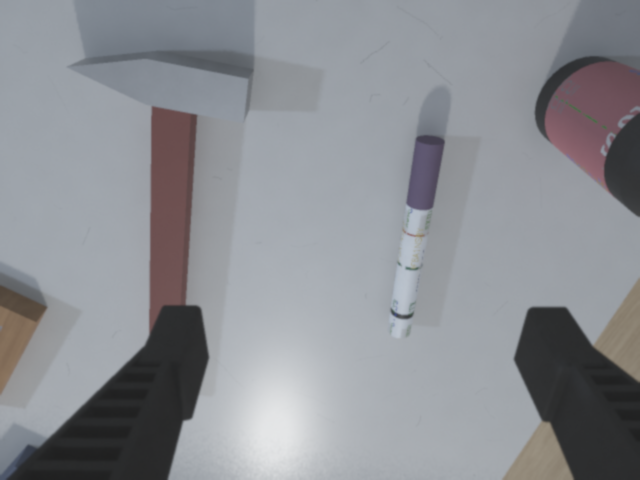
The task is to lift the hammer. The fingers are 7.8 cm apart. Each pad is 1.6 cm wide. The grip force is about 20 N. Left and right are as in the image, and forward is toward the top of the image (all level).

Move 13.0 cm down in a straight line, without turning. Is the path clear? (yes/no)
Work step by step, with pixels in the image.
Path of the gripper's tip: [362, 333] to [343, 148]
Height above the table: 17.6 cm to 4.6 cm
Nothing is in the way.
Answer: yes
